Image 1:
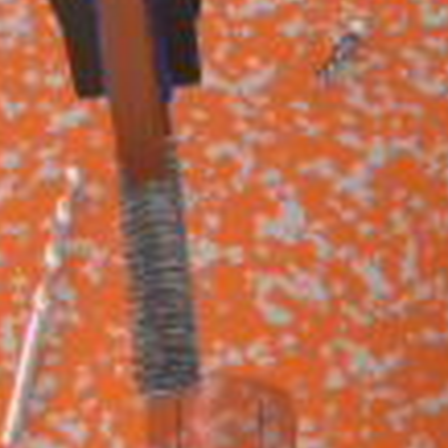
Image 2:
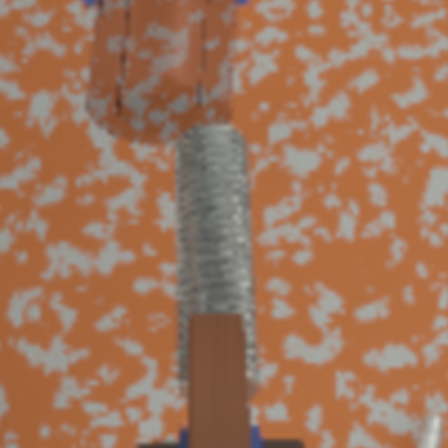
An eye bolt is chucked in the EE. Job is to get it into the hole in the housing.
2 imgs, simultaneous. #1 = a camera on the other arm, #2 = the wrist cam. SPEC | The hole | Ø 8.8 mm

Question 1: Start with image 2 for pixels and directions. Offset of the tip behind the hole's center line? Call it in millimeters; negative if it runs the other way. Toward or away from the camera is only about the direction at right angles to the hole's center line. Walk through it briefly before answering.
Image 2: tip at (211, 144), hole at (158, 115)
Image 1: tip at (170, 400), hole at (220, 399)
Let g be the gap along the axis, d the offset away from image 2's camera, and s the offset to the right in image 2
s ≈ 5.8 mm
In image 2 it looks 2.7 mm out along the axis: 0.88 g + 0.47 d - 0.01 s = 2.7
In image 1 it looks 0.0 mm out along the axis: 0.94 g - 0.33 d - 0.04 s = 0.0
Solving: g = 1.4 mm, d = 3.3 mm
Answer: 3.3
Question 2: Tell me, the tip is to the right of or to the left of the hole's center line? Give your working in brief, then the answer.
Tip at (211, 144), hole at (158, 115)
Gap along the axis ≈ 1.4 mm
Pushed straight in, it lands at (212, 133)
Its miss has a component of 55.0 px to the right
Scale that way ≈ 9.4 px/mm
Offset = 55.0 / 9.4 = 5.9 mm
Answer: Right
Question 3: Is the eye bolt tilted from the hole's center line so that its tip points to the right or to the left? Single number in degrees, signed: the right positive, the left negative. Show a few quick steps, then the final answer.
Tip at (211, 144)
30 mm back along its center line: (218, 397)
If it were straight, that would be at (195, 417)
The difference has a component of 20.0 px to the right
At about 10.34 px/mm, that's 20.0 / 10.34 = 1.9 mm
Its back end leans asin(1.9 / 30) = 4° that way, so its tip points to the left
Answer: -4
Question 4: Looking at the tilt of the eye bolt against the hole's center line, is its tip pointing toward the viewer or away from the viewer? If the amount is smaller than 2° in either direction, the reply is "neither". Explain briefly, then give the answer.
If it were straight, the eye bolt would be seen about 63° from end-on
It's seen about 52° from end-on
Its back end leans 63 - 52 = 11° toward the viewer, so its tip points away from the viewer
Answer: Away
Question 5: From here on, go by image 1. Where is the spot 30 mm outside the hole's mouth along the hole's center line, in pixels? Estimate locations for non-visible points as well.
(215, 154)
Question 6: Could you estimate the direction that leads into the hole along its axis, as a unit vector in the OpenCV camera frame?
[0.03, 0.95, -0.30]
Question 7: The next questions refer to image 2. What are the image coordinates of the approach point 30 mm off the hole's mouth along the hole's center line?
(137, 390)
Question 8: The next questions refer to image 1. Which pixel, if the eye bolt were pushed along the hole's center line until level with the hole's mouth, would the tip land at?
(170, 412)
